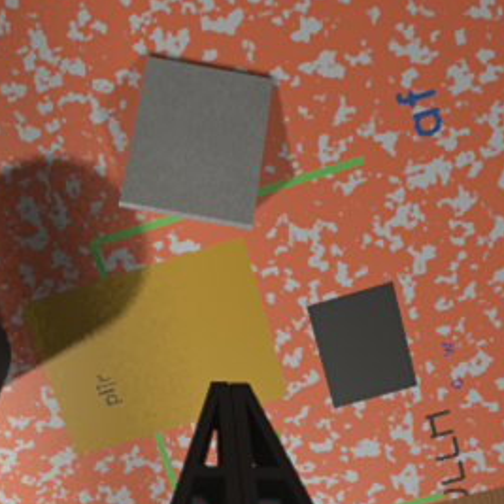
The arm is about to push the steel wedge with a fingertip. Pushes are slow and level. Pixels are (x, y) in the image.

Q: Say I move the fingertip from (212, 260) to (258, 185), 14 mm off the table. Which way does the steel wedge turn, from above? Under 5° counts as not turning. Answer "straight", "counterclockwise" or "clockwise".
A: counterclockwise
